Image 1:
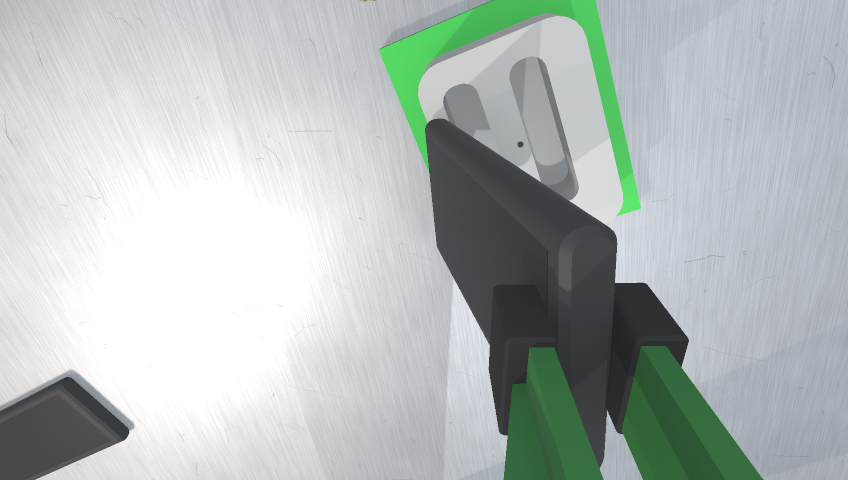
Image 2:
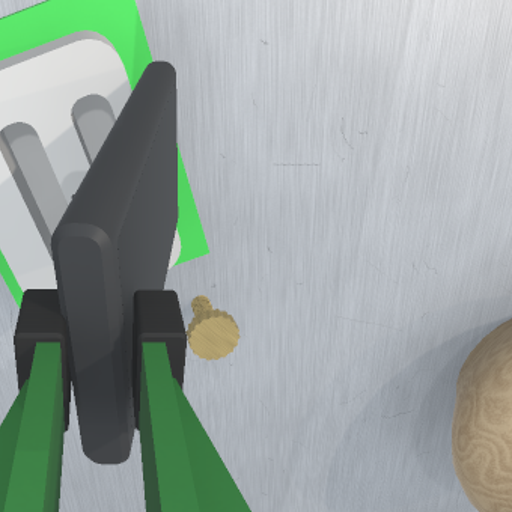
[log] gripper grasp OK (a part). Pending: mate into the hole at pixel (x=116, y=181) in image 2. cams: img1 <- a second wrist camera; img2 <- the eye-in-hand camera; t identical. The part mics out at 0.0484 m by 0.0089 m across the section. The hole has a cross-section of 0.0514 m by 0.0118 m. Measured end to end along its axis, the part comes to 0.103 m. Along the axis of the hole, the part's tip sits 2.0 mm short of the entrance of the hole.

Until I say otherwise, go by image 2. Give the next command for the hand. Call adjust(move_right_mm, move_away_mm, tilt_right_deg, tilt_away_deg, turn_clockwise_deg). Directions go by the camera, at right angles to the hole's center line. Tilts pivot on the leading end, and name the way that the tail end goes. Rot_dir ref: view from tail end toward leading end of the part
adjust(-16.1, 4.4, 15, 1, -16)

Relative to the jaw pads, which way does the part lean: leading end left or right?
right

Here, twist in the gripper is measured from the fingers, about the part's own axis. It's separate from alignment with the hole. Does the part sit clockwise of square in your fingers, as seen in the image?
No

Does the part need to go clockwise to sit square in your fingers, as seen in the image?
Yes
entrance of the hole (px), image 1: [481, 158]
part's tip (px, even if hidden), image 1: [442, 188]
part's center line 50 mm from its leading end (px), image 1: [485, 242]
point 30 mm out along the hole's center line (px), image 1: [486, 189]
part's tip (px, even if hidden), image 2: [162, 149]
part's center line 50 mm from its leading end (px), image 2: [139, 223]
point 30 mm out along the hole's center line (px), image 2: [125, 217]
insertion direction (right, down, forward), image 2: [-0.15, -0.56, 0.82]
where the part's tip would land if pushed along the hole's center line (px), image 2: [161, 148]
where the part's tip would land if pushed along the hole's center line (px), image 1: [442, 186]
